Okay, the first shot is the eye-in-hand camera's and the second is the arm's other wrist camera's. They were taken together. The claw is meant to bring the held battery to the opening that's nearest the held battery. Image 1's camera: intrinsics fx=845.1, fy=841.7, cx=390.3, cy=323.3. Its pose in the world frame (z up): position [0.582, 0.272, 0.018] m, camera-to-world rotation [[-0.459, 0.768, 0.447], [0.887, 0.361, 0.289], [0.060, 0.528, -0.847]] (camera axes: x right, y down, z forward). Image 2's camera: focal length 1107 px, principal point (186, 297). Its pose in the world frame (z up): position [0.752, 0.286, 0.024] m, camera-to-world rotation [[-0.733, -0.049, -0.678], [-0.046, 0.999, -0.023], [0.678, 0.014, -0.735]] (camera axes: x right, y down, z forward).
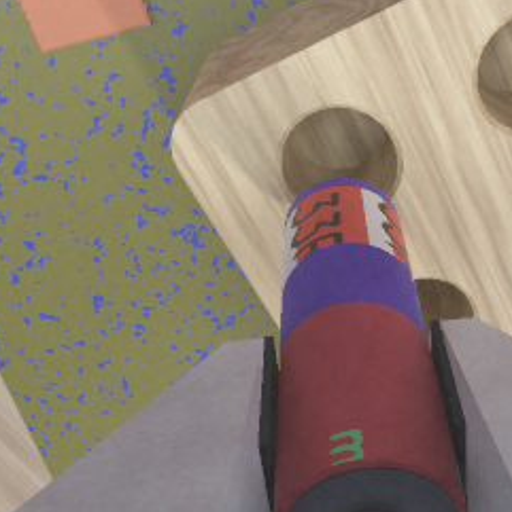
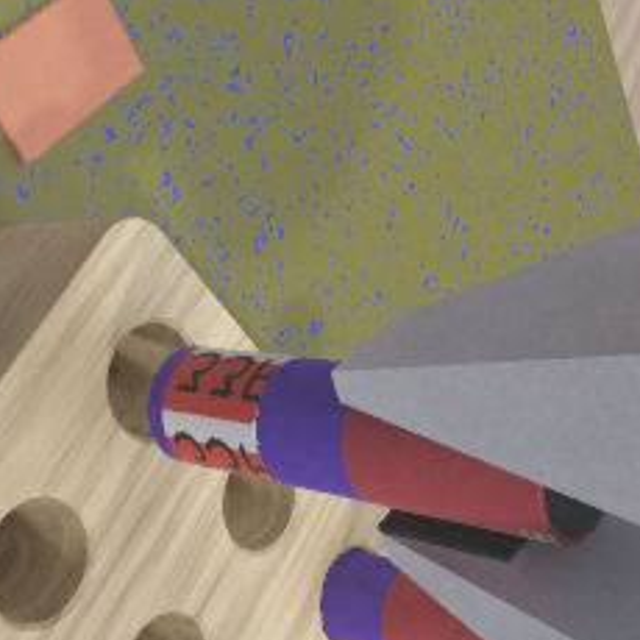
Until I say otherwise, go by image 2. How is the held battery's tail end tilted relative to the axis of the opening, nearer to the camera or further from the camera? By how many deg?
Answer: 1° further

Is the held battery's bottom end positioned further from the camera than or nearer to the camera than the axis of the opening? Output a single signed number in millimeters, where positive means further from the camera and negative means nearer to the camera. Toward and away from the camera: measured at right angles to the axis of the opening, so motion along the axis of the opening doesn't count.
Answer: -4.5

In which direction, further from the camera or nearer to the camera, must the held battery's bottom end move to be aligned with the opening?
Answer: further
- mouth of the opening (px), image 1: (339, 166)
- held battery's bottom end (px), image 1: (342, 230)
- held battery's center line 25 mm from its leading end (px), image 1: (350, 312)
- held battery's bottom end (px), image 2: (189, 403)
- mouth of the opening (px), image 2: (156, 380)
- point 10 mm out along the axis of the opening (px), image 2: (196, 384)
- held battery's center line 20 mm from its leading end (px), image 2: (285, 418)
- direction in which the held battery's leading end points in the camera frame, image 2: [-0.69, -0.04, 0.73]
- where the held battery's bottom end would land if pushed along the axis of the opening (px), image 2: (133, 396)
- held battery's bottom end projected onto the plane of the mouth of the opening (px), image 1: (341, 196)
